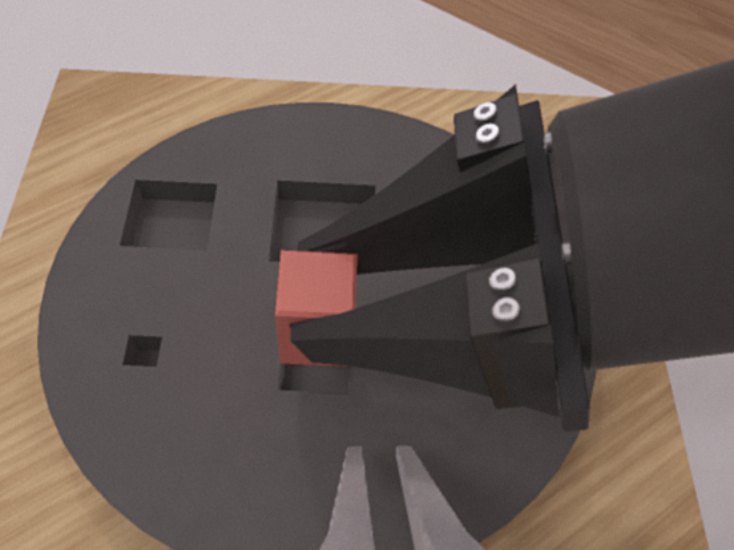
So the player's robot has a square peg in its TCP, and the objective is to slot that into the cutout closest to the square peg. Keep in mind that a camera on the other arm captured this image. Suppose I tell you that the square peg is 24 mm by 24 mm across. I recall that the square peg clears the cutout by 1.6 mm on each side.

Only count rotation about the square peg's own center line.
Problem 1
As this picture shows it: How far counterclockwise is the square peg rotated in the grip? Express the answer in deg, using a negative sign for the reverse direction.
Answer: 0
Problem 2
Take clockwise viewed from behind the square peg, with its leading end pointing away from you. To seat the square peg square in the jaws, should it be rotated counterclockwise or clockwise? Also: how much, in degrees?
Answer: 0 degrees
